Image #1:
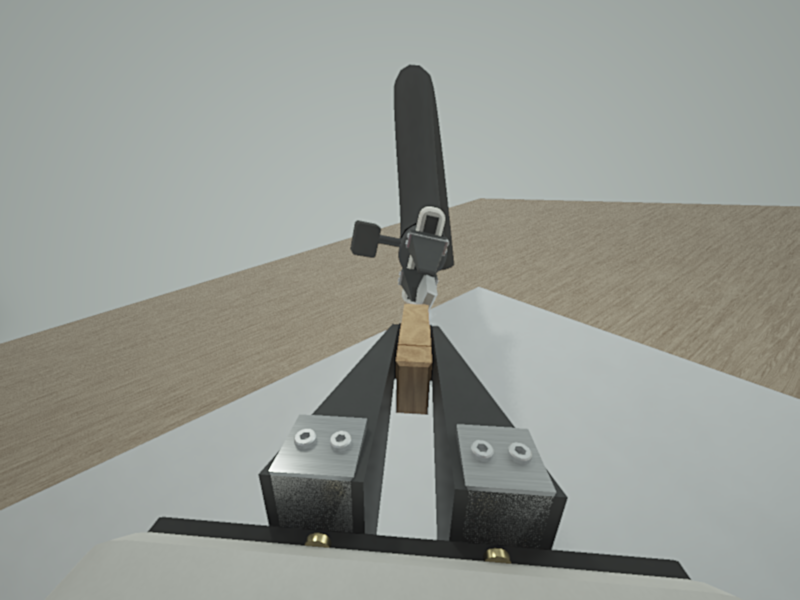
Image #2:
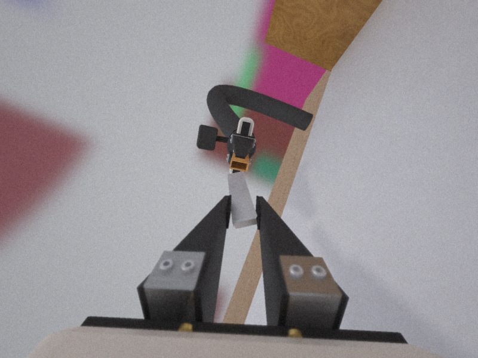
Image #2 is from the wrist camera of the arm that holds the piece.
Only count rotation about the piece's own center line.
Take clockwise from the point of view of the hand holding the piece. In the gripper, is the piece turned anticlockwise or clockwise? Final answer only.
Anticlockwise

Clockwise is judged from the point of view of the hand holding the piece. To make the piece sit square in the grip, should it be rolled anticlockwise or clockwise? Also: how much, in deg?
12° clockwise
